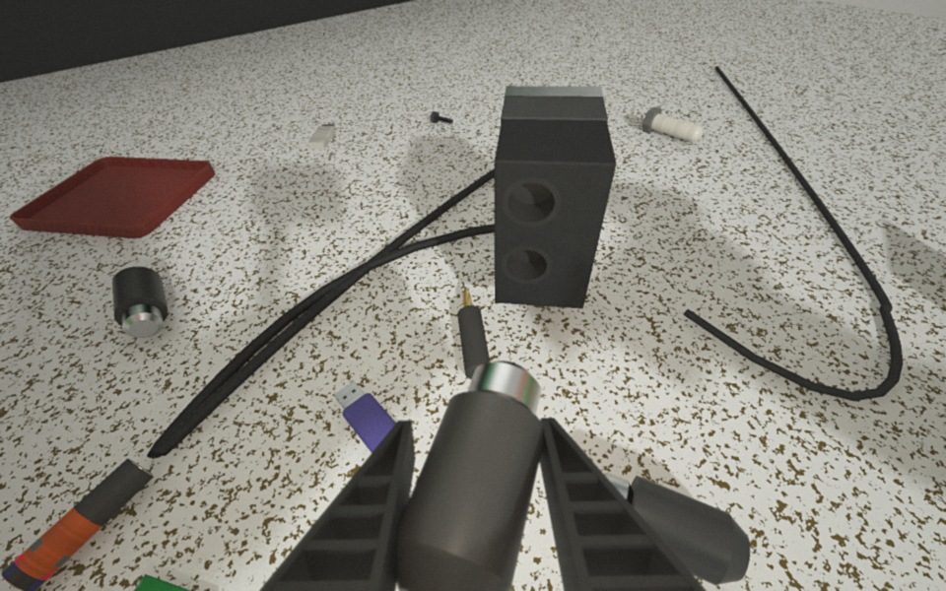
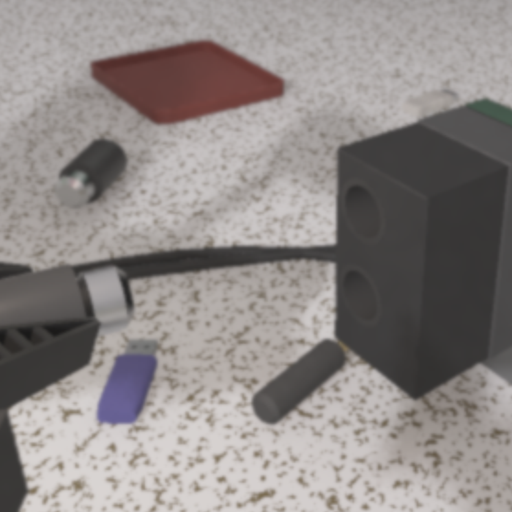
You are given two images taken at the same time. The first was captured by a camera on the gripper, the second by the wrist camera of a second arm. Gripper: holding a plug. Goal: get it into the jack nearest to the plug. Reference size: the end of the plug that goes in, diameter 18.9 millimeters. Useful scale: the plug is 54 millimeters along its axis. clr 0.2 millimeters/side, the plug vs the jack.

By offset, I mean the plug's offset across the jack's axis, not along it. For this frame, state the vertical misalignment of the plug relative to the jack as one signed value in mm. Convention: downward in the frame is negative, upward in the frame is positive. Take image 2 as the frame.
+2.2 mm
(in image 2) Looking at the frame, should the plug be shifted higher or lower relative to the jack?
Lower
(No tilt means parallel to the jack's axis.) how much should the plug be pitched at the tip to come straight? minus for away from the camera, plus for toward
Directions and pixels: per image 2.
-9°
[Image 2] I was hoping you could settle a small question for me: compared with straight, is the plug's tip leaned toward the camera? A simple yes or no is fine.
Yes
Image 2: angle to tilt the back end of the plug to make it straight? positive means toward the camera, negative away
+9°
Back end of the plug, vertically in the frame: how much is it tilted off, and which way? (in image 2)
6°, up
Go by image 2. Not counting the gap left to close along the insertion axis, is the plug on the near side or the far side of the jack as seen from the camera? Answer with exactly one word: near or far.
far
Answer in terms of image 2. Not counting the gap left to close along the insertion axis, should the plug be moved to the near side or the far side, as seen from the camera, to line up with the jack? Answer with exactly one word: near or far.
near
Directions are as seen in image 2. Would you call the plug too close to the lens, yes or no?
No
